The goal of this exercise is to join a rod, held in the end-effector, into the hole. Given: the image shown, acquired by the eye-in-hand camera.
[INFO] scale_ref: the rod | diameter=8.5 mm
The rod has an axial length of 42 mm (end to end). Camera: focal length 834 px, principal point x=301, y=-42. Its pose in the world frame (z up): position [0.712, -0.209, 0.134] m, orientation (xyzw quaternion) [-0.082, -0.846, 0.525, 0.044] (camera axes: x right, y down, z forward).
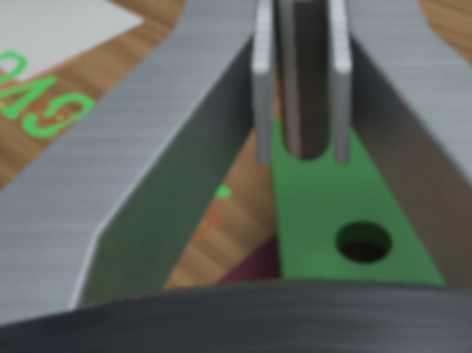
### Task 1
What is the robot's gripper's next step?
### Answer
Move the rod 10.3 mm to the right and 6.4 mm away from the viewer. Then slide it straight in.
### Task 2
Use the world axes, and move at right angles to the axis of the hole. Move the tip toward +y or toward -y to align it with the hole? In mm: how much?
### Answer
-y, 3.9 mm
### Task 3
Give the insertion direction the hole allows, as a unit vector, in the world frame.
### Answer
[0.00, 0.00, -1.00]
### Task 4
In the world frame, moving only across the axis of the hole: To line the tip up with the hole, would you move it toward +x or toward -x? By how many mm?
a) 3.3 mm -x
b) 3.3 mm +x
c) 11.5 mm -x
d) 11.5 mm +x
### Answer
c
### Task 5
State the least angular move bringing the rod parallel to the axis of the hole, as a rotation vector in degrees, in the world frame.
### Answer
[1, -2, 0]
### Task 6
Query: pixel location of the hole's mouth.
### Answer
x=363, y=241
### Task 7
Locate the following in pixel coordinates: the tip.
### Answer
x=307, y=155
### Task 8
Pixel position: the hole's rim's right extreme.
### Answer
x=392, y=242
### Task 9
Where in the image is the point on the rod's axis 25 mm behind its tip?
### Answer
x=301, y=32
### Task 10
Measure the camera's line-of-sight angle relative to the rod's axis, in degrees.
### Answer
49 degrees
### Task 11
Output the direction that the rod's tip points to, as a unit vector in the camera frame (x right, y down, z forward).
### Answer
[0.04, 0.88, 0.47]
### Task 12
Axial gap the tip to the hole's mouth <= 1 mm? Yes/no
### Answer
No
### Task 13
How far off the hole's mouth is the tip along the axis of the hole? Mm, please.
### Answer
26.1 mm
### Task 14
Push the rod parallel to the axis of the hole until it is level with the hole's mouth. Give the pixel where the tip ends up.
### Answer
x=308, y=266
